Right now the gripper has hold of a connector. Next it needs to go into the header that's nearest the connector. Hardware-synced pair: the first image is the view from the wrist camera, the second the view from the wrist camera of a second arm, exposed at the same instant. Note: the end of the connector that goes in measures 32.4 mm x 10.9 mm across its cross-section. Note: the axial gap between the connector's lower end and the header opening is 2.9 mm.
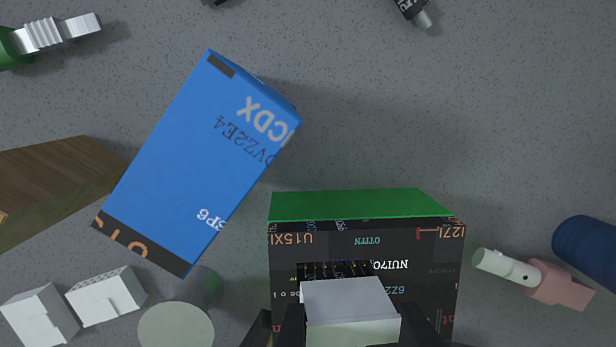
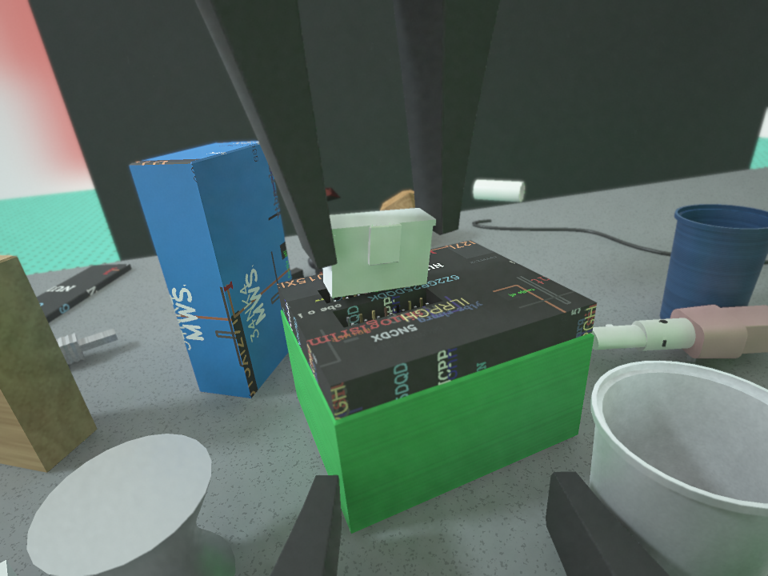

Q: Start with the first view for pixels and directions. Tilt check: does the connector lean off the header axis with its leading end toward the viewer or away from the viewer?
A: Toward
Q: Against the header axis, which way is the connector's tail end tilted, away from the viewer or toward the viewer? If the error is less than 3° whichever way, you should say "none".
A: Away
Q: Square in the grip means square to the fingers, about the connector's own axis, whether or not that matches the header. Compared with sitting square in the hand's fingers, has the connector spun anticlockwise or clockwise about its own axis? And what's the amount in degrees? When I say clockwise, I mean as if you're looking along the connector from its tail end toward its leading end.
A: Clockwise, 3°
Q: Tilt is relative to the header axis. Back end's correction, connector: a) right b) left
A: b
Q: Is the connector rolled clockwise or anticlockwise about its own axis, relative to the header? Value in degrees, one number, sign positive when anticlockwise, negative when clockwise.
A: -2
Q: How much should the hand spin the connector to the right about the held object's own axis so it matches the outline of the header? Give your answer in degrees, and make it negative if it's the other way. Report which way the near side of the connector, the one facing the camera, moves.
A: -2
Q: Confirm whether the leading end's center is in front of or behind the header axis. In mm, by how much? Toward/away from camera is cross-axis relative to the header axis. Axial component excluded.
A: Behind, 5.7 mm
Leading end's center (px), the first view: x=338, y=288
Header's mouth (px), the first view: x=335, y=273
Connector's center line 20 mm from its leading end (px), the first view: x=352, y=328
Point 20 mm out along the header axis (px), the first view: x=344, y=304
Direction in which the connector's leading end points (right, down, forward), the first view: [-0.15, -0.35, 0.93]
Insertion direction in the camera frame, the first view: [-0.07, -0.25, 0.97]
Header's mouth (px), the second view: x=367, y=285
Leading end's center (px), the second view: x=375, y=283
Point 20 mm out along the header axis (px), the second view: x=362, y=230
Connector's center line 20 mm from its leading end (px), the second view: x=377, y=226
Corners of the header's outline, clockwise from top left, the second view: x=317, y=290, x=403, y=270, x=417, y=281, x=326, y=303
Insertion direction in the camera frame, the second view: [0.07, 0.90, 0.43]
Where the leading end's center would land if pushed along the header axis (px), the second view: x=375, y=291
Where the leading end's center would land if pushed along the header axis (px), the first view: x=337, y=284
